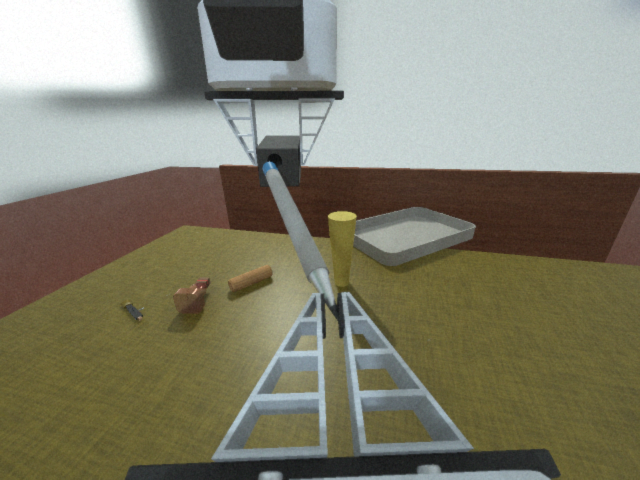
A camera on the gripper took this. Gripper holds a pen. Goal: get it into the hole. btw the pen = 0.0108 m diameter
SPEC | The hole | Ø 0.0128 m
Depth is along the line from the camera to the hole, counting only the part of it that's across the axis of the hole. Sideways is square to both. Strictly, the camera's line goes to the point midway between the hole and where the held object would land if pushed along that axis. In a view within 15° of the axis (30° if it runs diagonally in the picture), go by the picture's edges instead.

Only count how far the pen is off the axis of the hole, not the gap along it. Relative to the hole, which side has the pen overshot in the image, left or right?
Left
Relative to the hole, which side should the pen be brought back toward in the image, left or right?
Right
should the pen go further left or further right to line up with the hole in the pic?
further right
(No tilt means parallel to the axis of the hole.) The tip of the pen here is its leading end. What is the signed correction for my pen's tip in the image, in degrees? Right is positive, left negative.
19°
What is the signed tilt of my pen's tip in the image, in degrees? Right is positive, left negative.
-19°
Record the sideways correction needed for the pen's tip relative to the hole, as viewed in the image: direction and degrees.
Right, 19°
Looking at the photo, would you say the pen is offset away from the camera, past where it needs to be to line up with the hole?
Yes
